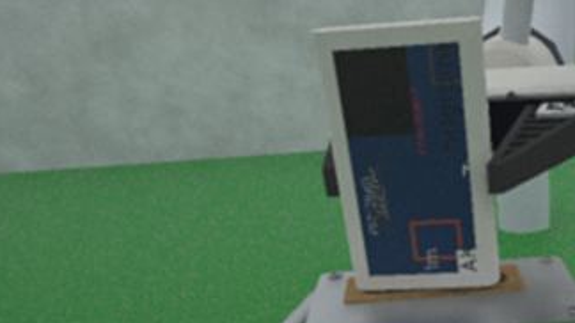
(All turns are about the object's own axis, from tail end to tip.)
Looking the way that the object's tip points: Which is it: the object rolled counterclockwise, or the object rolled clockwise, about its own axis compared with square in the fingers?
counterclockwise
